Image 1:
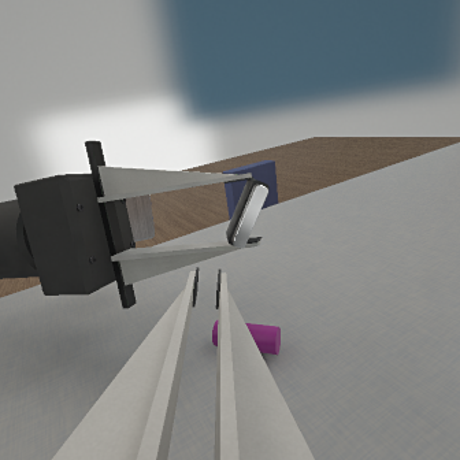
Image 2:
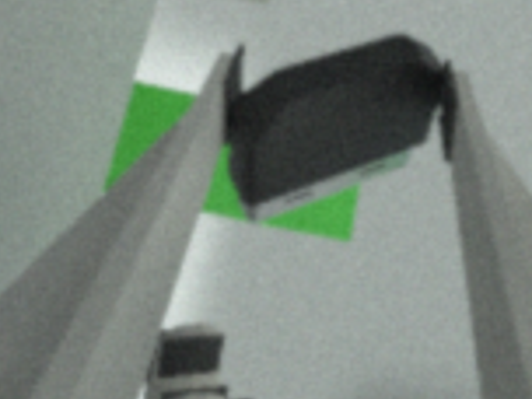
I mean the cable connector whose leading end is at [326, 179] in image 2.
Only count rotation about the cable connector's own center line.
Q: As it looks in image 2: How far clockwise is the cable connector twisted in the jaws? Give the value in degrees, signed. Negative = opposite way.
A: -31
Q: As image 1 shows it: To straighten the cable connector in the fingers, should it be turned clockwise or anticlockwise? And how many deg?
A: 31° anticlockwise
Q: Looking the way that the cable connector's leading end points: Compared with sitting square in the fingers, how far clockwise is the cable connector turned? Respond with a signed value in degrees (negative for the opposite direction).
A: -31
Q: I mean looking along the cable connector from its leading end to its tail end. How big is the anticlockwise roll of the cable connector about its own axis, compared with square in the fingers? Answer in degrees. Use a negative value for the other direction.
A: -31
